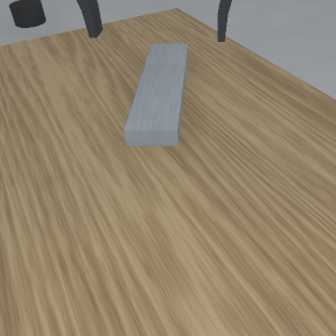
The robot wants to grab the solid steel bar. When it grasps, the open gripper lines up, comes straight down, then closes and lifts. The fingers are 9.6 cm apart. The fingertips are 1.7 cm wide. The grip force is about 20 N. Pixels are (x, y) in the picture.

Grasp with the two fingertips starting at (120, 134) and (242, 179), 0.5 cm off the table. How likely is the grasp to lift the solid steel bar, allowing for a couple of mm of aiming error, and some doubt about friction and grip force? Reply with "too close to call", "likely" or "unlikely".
unlikely
